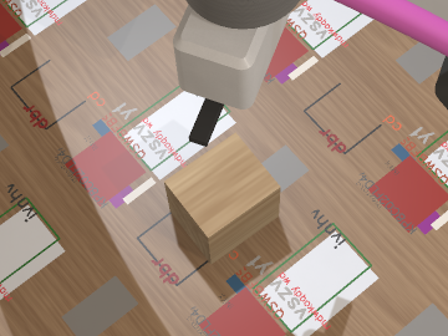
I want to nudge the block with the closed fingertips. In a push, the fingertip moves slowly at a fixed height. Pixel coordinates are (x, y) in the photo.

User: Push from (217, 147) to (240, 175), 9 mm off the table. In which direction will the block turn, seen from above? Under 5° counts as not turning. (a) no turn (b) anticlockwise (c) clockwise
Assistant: c
